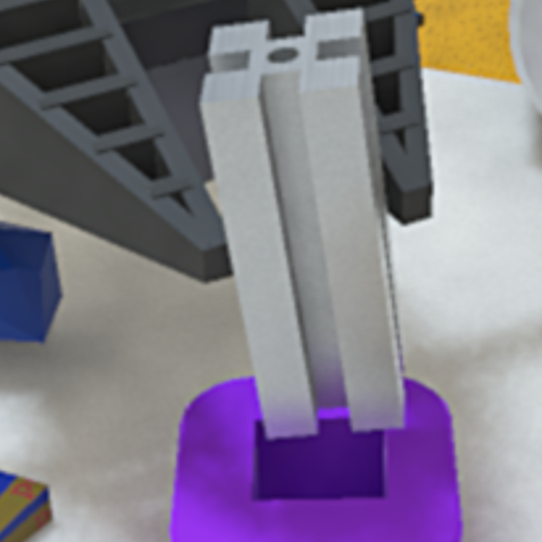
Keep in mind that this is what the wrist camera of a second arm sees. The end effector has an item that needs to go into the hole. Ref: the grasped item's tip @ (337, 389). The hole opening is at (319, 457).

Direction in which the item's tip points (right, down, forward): [0.19, 0.72, 0.67]
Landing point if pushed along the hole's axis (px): (338, 456)
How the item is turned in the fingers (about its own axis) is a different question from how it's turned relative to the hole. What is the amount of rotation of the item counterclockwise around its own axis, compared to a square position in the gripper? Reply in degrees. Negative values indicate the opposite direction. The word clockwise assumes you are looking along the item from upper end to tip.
-26
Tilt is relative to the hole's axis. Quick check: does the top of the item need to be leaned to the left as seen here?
No.
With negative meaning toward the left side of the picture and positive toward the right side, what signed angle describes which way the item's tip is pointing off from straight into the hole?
+7°
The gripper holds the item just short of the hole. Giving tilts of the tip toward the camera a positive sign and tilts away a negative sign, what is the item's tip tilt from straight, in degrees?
-3°
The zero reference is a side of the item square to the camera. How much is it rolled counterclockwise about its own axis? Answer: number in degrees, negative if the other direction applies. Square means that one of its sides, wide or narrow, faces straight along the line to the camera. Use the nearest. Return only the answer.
-8
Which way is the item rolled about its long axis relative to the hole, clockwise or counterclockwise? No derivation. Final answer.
Clockwise
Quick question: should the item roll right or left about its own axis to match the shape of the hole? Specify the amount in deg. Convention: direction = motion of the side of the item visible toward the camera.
Right, 3°
